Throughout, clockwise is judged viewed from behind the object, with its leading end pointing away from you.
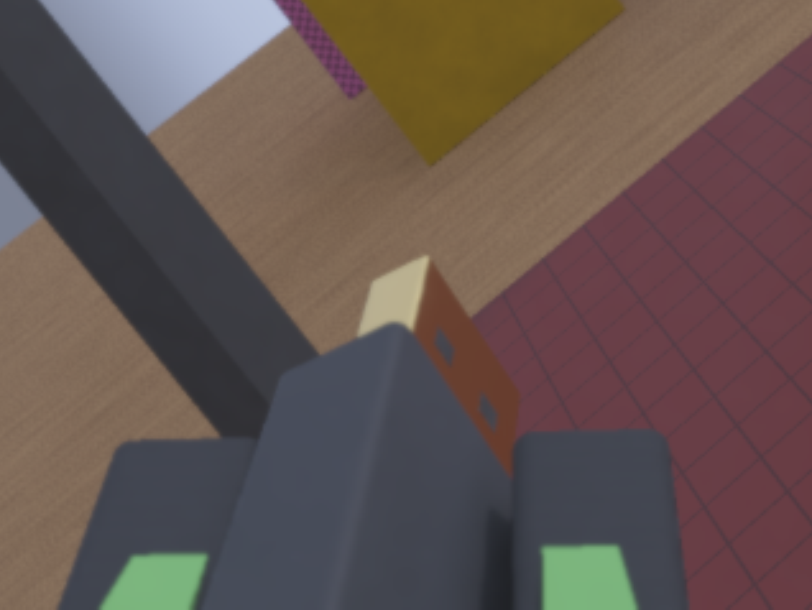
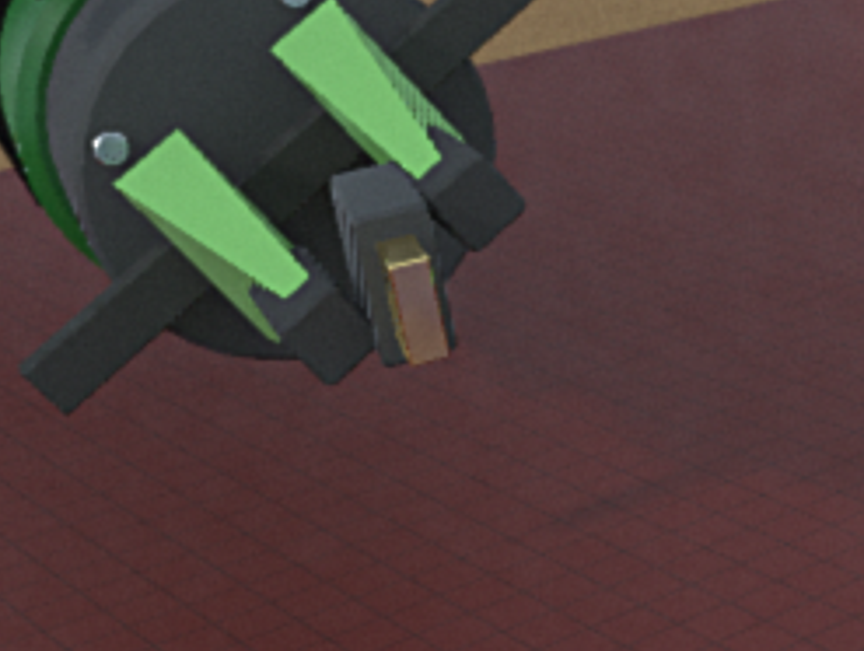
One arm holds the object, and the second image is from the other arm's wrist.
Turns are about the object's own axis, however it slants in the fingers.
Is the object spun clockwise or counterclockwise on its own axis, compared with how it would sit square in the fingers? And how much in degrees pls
29.3° counterclockwise

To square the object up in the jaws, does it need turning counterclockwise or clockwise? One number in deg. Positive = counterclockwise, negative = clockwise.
-29.3
